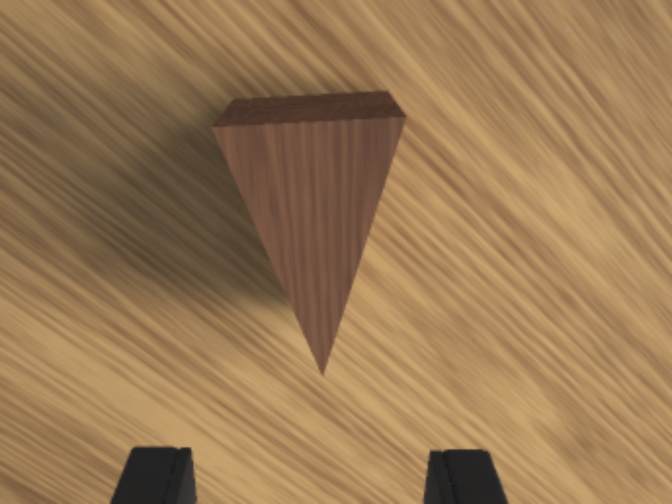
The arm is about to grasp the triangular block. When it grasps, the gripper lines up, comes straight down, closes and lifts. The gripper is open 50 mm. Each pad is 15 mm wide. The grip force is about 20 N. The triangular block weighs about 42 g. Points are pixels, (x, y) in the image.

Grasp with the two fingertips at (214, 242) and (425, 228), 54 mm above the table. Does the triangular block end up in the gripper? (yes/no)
no
